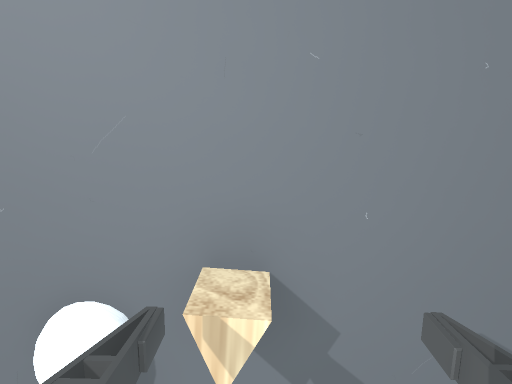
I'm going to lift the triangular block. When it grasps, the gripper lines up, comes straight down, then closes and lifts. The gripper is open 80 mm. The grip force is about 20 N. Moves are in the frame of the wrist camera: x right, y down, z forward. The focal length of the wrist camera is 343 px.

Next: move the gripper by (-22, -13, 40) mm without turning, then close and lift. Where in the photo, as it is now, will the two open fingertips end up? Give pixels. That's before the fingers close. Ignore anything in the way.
(138, 255) and (324, 259)

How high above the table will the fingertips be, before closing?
20 mm

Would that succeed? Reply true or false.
false

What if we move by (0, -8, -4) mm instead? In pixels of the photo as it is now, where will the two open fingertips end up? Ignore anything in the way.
(161, 300) and (427, 305)

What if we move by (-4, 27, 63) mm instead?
(190, 327) and (351, 331)

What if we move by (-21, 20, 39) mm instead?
(140, 331) and (328, 335)

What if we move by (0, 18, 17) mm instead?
(177, 351) and (398, 356)
